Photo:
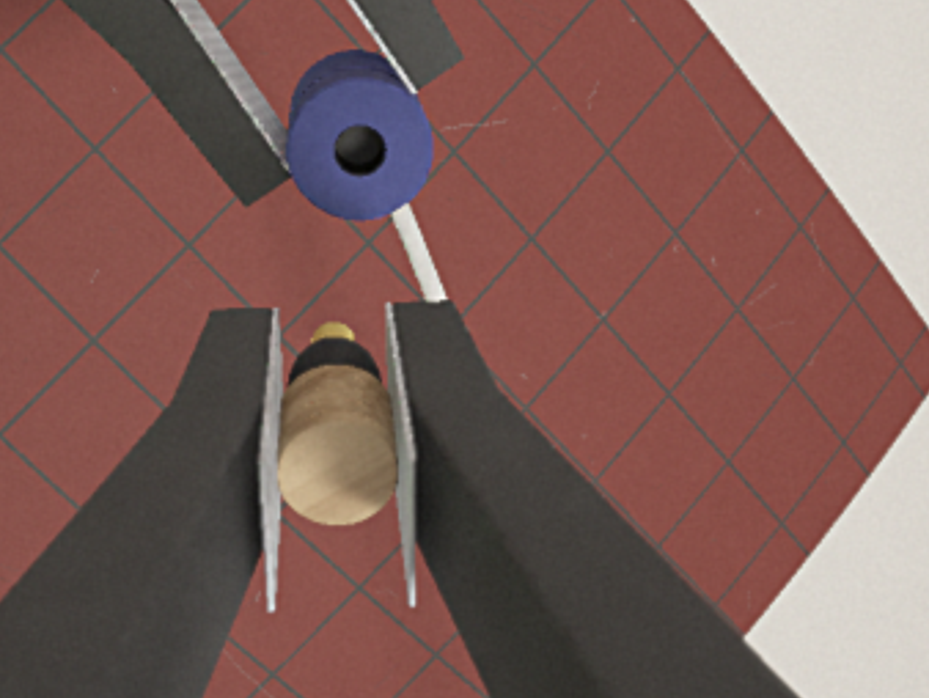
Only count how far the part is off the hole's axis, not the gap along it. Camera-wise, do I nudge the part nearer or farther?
nearer
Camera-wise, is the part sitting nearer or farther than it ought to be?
farther
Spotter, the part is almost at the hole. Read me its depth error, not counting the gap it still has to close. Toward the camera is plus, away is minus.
-25.2 mm
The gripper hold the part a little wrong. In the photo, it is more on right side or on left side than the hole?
Left side
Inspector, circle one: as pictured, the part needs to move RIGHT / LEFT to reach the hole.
Right
